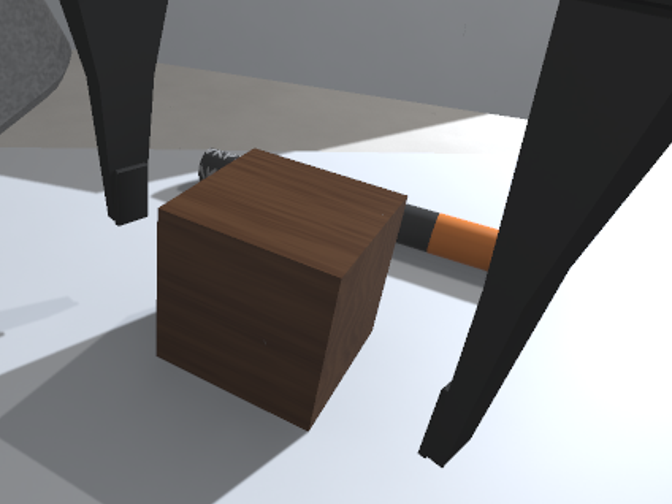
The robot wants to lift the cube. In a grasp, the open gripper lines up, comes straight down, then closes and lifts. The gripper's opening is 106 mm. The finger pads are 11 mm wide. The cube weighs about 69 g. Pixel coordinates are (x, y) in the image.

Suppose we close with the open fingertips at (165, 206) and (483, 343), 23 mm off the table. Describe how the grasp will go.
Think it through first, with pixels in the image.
Way in: clear.
The fingers overlap it by 25 mm from their tips.
Width at the pads: 48 mm
Once gripped, the pads press on it head-on.
Weight: about 69 g
Center of mass: (279, 277), 12 mm horizontally from the middle of where it's gripped
The pads can hold that.
Answer: It's held firmly, and lifts cleanly.
